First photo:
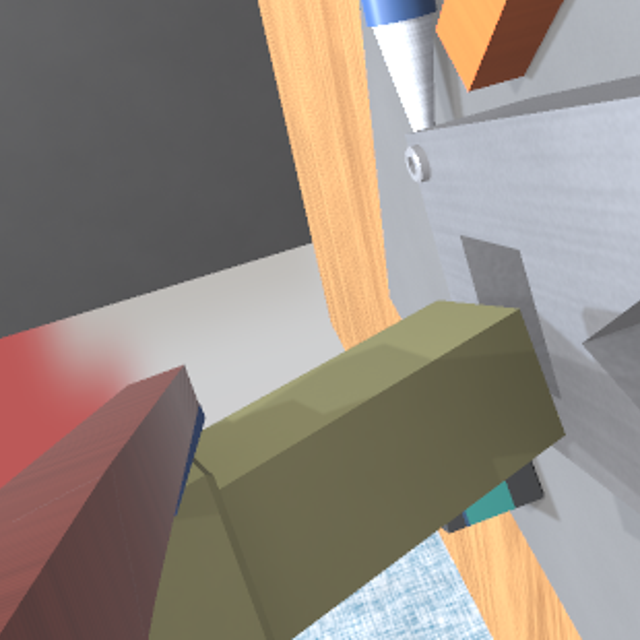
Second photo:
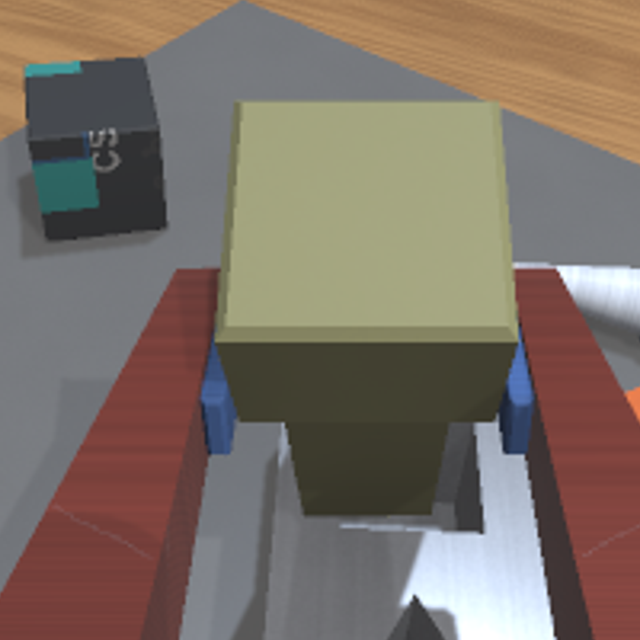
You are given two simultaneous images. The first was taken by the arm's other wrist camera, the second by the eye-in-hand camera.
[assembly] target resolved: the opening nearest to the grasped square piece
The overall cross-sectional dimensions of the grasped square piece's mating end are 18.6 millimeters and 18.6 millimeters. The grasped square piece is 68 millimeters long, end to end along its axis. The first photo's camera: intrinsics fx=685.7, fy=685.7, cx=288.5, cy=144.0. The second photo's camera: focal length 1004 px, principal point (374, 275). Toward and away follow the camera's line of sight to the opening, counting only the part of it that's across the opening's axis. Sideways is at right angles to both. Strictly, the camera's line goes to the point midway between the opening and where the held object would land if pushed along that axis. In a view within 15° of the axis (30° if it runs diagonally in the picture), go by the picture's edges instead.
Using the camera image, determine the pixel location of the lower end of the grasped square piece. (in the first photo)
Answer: (496, 362)

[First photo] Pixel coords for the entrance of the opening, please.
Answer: (505, 309)

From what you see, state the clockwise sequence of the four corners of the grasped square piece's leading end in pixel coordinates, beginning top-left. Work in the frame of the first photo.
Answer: (437, 300), (519, 308), (565, 434), (476, 407)

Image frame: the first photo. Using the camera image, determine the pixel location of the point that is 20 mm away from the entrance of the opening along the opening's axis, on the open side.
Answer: (382, 350)

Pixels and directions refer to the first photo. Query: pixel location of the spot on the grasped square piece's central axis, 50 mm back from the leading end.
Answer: (195, 553)

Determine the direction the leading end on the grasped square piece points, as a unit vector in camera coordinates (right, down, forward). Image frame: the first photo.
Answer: [0.84, -0.32, 0.43]

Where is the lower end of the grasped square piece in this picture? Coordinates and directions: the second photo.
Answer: (367, 454)

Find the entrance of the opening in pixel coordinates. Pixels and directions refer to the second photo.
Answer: (411, 470)

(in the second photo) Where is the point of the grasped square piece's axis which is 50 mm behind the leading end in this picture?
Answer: (366, 301)

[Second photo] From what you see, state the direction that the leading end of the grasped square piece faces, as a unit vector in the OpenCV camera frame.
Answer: [-0.01, 0.48, 0.87]

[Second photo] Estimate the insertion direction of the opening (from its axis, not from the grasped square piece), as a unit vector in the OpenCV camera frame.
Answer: [-0.08, 0.73, 0.68]

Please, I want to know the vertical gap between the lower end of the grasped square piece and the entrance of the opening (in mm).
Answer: 3.7 mm

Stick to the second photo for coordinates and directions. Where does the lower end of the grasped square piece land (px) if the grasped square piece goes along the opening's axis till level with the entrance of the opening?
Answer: (365, 469)

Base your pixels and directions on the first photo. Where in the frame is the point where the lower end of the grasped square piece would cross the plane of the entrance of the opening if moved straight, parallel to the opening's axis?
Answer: (518, 354)

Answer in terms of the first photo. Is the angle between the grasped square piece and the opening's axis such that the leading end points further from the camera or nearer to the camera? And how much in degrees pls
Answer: Further, 15°

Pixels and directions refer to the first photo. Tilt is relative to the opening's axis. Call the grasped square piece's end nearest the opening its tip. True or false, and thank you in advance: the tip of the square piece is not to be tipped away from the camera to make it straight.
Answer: True

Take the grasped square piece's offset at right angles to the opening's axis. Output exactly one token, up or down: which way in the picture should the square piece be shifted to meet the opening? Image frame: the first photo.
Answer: up

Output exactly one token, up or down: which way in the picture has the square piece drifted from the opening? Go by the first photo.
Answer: down

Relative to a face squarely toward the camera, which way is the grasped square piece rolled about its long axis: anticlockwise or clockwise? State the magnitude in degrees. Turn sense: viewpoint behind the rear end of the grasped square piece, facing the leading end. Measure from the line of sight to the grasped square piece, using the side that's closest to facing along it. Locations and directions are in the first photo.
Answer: Clockwise, 27°

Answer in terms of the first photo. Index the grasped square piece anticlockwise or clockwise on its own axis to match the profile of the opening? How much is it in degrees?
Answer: Clockwise, 1°

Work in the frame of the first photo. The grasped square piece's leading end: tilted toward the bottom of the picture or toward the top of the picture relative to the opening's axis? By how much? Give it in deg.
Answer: Up, 10°

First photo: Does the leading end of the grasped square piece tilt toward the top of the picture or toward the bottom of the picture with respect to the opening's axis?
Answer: Up
